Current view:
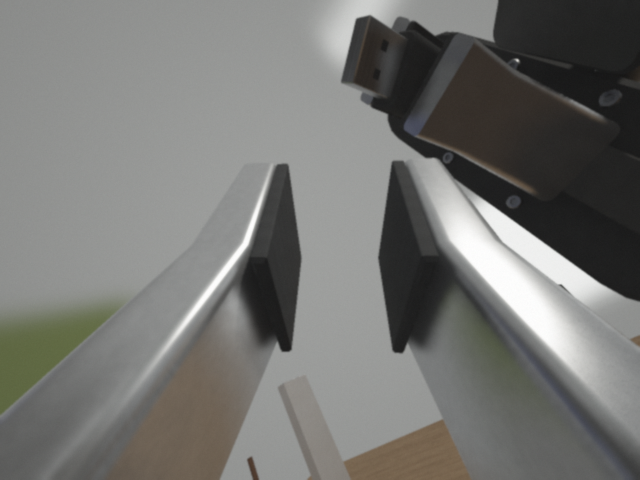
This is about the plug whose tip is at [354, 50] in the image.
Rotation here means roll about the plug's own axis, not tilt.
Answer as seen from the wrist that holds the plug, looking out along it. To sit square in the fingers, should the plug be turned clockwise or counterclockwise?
counterclockwise

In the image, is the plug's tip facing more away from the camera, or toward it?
toward

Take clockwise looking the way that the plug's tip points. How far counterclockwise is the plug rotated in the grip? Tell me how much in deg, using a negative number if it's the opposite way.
-16
